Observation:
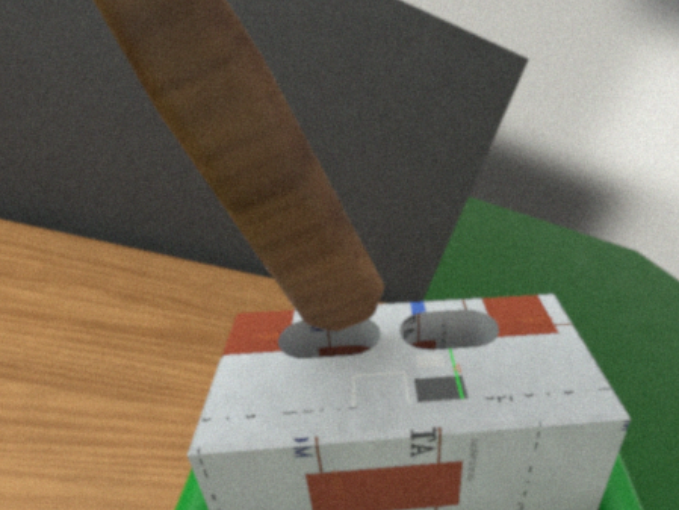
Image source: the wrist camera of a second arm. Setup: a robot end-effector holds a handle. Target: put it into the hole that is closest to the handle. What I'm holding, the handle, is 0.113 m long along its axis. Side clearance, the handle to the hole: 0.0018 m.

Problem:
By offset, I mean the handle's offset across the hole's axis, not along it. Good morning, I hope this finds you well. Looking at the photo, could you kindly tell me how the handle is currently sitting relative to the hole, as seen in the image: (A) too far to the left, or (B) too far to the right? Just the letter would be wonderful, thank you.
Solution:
B
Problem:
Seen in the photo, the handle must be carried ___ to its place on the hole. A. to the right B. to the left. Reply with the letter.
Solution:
B
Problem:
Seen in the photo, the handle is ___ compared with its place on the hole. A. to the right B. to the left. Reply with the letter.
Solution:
A
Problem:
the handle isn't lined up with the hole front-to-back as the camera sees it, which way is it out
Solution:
forward, toward the camera
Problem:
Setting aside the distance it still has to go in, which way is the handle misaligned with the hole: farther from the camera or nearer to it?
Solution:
Nearer
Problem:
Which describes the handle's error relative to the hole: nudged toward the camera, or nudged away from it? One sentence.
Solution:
It's nudged toward the camera.
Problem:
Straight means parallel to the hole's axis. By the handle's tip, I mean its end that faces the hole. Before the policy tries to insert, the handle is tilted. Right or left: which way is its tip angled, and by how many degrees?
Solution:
Right, 21 degrees
